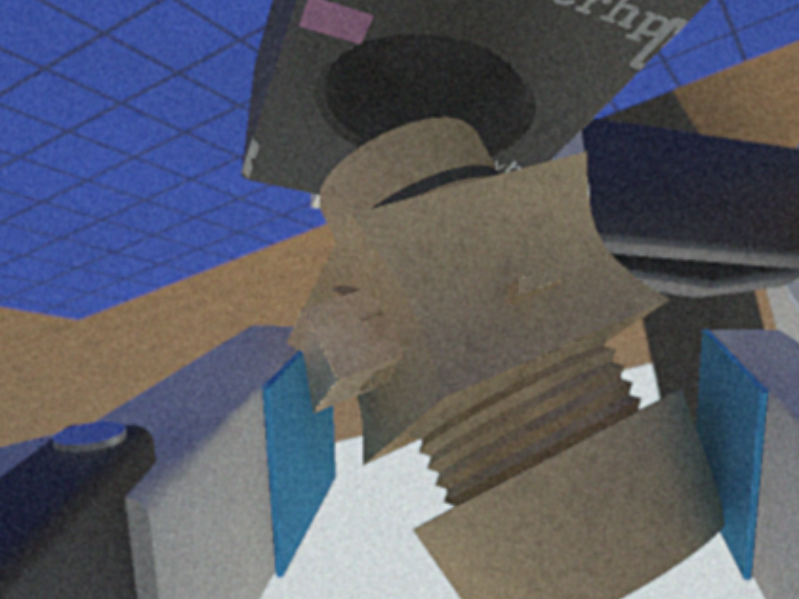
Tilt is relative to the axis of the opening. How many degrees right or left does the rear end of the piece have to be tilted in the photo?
28° left.
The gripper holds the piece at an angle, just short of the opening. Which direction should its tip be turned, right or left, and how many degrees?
Right, 28 degrees
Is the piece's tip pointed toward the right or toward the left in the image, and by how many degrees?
Toward the left, 28°
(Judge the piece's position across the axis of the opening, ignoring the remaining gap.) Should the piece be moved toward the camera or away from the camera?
toward the camera
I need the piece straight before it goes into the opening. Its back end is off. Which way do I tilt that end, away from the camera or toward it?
Toward the camera.
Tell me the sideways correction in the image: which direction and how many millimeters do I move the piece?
Right, 3.5 mm
